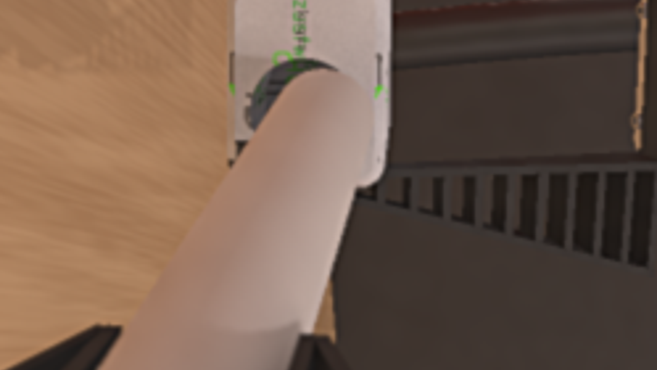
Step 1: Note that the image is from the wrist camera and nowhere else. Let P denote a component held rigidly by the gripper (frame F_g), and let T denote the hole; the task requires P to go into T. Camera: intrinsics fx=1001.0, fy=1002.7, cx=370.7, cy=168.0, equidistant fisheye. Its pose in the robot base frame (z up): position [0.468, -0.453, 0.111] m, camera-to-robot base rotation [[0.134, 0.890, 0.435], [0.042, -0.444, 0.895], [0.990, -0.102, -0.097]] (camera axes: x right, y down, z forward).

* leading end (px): x=324, y=117
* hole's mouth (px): x=303, y=112
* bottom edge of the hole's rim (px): x=304, y=166
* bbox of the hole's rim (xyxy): [250, 58, 358, 166]
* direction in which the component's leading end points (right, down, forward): [0.09, -0.33, 0.94]
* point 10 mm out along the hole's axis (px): x=299, y=119
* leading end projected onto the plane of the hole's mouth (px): x=325, y=116
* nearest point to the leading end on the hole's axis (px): x=303, y=113
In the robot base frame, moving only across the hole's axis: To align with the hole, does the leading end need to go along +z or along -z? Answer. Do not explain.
-z
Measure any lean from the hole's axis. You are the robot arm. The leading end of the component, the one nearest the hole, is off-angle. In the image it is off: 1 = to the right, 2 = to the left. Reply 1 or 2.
1
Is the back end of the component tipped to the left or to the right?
left
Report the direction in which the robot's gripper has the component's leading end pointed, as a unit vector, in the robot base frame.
[0.13, 0.99, 0.03]
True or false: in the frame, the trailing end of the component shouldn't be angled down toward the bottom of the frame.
True
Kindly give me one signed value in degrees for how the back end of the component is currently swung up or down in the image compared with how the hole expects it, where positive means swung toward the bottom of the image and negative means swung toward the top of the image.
+8°
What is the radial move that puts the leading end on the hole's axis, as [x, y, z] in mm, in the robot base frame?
[-1.5, 0.2, -5.0]
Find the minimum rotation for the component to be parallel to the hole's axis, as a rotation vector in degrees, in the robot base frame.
[-4, 1, -7]
